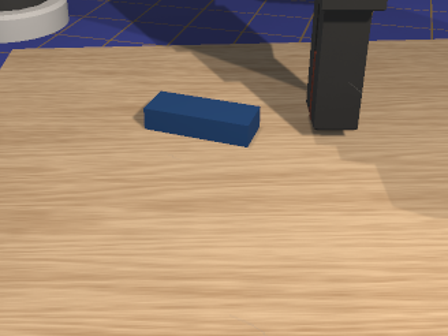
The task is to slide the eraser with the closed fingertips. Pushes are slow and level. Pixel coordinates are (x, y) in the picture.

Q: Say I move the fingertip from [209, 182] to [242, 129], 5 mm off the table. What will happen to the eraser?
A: It slides, and turns counterclockwise by about 40° (seen from above).

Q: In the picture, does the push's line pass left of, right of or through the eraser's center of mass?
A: Right of it

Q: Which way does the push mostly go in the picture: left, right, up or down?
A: up
